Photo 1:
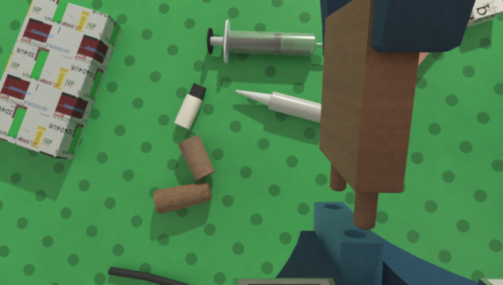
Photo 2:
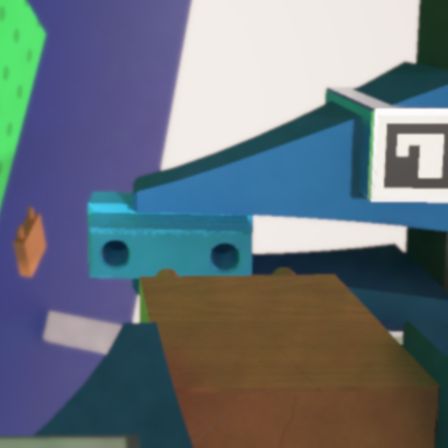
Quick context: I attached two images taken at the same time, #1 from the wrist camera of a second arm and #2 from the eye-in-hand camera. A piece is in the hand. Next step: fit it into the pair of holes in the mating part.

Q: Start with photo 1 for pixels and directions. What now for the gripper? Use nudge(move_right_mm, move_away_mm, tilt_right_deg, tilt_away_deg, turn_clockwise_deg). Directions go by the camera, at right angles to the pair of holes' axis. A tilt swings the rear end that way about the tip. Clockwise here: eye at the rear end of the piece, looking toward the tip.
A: nudge(-1.5, 10.0, -2, 7, 0)

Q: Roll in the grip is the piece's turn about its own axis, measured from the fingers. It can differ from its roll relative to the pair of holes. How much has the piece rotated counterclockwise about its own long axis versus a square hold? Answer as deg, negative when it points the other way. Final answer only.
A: 0
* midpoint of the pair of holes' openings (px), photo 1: (342, 218)
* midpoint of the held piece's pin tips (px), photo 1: (349, 205)
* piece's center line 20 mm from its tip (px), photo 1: (355, 127)
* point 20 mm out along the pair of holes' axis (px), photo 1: (345, 149)
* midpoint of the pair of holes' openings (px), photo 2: (169, 255)
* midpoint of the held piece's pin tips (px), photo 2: (224, 278)
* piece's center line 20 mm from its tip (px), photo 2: (249, 326)
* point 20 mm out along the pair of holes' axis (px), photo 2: (170, 296)
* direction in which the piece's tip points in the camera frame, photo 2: [0.00, -0.15, 0.99]
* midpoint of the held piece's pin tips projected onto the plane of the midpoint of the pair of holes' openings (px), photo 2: (221, 265)
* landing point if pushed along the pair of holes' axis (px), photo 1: (348, 231)
